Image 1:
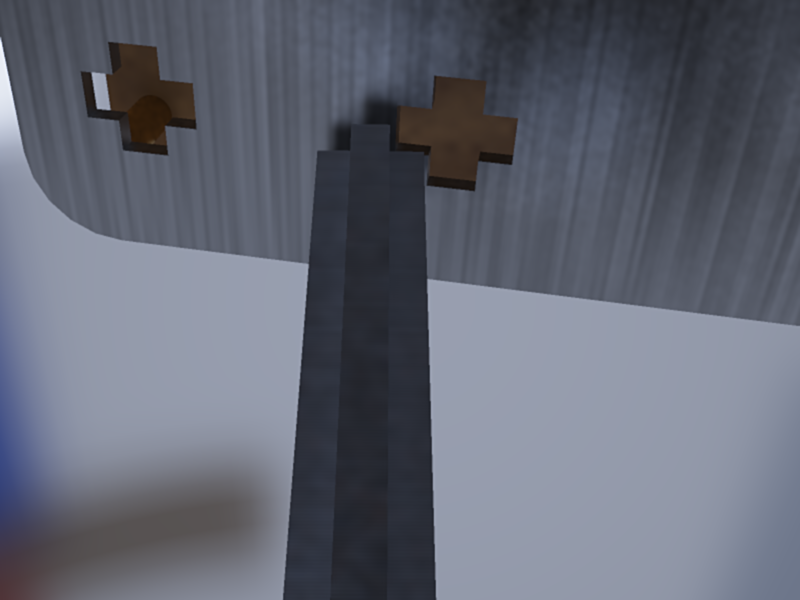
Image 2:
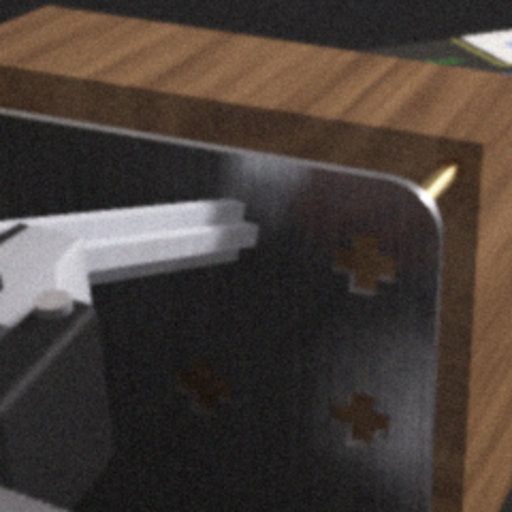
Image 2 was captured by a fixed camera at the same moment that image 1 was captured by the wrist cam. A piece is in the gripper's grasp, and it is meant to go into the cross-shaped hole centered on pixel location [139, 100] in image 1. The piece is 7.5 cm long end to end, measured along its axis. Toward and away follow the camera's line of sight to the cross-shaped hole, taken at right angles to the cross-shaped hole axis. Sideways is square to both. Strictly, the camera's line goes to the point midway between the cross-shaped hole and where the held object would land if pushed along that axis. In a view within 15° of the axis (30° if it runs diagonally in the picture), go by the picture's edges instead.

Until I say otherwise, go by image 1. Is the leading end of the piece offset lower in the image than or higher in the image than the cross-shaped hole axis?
Lower
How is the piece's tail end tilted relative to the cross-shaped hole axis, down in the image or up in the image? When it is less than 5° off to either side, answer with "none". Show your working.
Tip at x=370, y=164
30 mm back along its center line: x=364, y=422
If it were straight, that would be at x=296, y=343
The difference has a component of 87.4 px down in the image
At about 9.99 px/mm, that's 87.4 / 9.99 = 8.7 mm
Its tail end leans asin(8.7 / 30) = 17° that way, so its tip points up in the image
Answer: Down
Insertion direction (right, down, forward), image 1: [0.16, -0.56, 0.81]
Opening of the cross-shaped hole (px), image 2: x=363, y=265
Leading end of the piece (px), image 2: x=232, y=229
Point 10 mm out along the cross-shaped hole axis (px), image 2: x=341, y=288
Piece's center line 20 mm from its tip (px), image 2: x=162, y=238
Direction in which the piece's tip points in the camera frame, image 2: [0.39, -0.03, 0.92]
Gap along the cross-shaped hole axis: 2.0 mm
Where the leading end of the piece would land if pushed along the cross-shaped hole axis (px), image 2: x=237, y=225
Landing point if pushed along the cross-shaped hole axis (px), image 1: x=374, y=156
